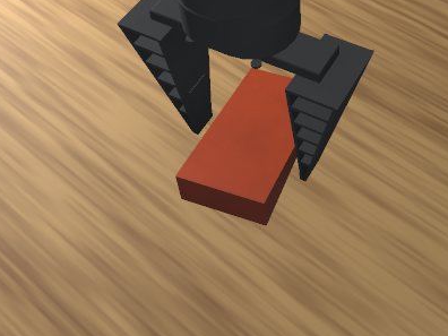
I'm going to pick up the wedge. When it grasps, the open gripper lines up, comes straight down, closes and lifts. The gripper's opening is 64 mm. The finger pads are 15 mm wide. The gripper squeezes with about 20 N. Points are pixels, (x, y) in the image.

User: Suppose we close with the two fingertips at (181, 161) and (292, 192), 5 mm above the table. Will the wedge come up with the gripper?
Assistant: Yes
